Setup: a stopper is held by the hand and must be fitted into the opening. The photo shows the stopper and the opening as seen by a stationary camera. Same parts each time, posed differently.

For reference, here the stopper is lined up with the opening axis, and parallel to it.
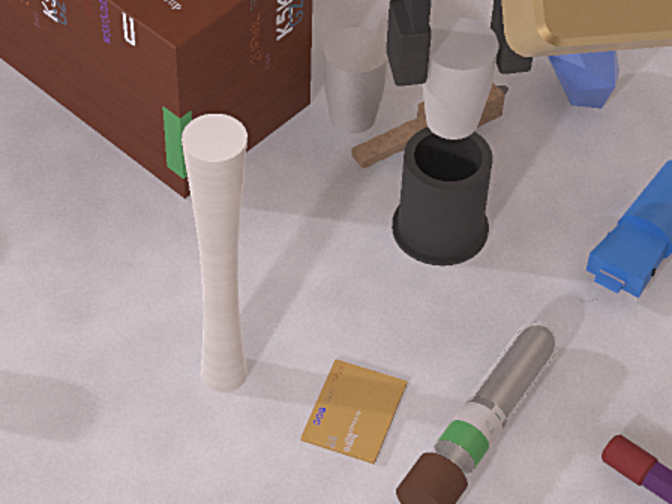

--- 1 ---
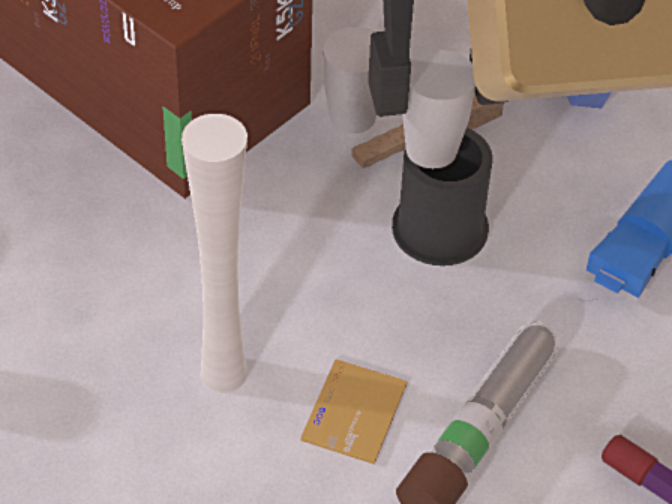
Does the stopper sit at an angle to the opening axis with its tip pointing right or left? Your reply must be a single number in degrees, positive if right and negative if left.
-0.8
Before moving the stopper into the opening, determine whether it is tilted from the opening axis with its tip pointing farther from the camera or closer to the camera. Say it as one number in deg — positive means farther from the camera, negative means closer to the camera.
-1.9
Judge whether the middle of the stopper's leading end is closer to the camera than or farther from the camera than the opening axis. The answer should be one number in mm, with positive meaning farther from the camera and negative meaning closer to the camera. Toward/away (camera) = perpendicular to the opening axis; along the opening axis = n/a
+1.5
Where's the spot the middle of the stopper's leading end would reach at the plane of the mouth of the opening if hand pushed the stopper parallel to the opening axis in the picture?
[431, 150]

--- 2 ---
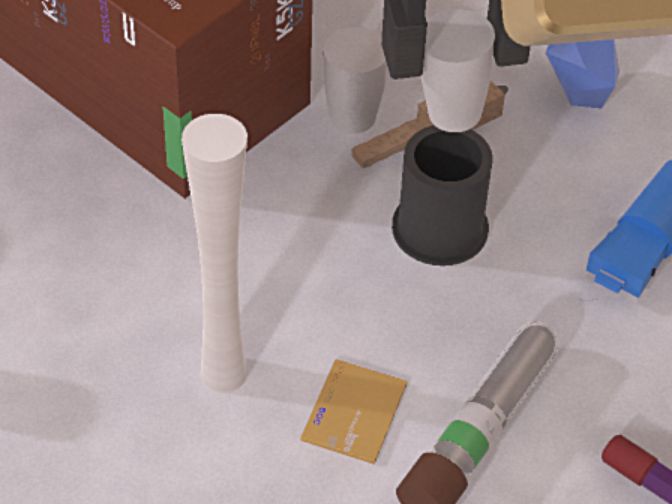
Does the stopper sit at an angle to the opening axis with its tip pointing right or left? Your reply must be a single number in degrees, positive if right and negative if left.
+3.8
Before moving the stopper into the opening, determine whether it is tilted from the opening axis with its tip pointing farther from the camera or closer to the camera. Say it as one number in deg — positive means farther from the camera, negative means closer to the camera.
+0.8
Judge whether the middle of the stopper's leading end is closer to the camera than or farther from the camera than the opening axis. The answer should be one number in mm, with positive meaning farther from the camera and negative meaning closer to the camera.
-1.9
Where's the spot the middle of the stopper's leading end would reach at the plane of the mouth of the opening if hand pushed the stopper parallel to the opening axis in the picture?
[449, 160]

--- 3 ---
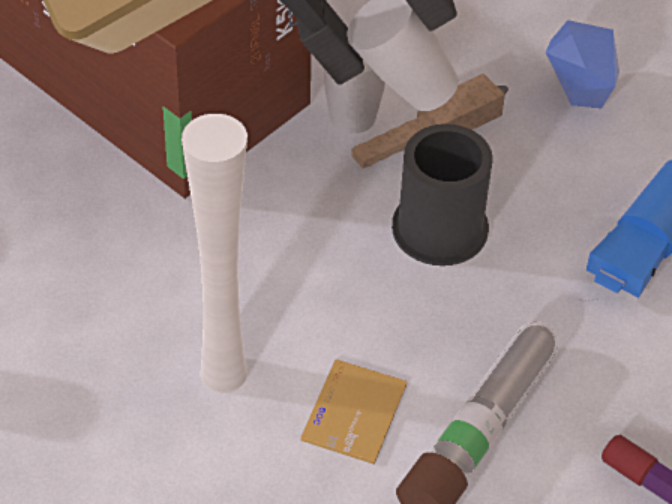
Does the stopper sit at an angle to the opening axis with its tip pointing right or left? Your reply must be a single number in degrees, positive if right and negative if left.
+33.2
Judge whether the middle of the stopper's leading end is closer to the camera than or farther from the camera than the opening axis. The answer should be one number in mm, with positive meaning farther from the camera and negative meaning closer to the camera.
-2.1
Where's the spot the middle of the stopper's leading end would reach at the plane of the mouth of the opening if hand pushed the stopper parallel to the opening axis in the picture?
[428, 159]
